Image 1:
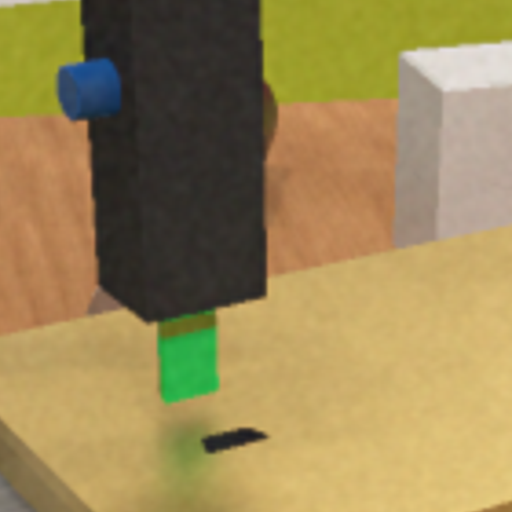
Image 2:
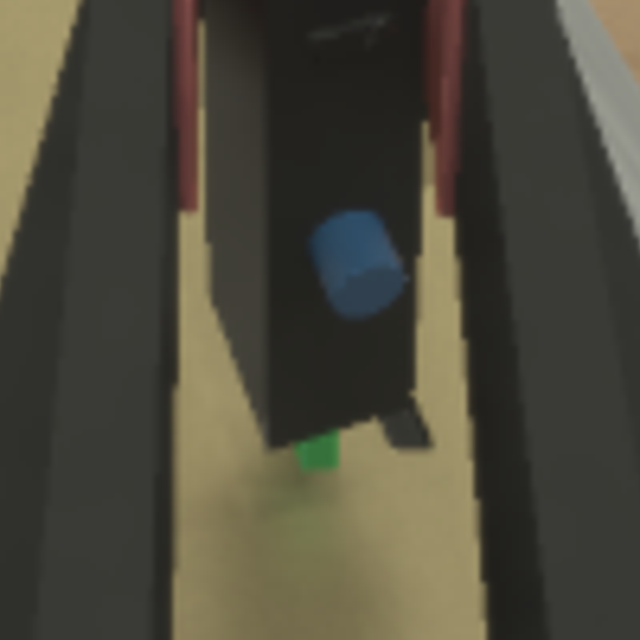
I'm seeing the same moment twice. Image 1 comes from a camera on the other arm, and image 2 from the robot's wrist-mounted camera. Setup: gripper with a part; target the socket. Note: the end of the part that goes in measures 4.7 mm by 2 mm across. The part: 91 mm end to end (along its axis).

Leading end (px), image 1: (186, 393)
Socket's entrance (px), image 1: (232, 439)
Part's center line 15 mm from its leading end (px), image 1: (178, 206)
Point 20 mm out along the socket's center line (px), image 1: (229, 185)
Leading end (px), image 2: (307, 438)
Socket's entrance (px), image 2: (397, 412)
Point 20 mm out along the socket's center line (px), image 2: (417, 184)
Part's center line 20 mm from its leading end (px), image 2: (309, 212)
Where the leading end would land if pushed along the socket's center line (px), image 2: (306, 452)
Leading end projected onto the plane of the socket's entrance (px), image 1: (186, 409)
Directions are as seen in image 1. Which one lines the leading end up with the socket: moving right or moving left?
Right
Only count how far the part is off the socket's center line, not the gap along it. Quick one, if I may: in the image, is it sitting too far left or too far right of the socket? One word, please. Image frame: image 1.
left
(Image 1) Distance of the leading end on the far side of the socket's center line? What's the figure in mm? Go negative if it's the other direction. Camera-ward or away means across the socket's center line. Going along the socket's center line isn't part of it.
4.9
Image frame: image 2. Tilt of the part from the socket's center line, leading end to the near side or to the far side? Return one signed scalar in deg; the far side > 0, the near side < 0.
1
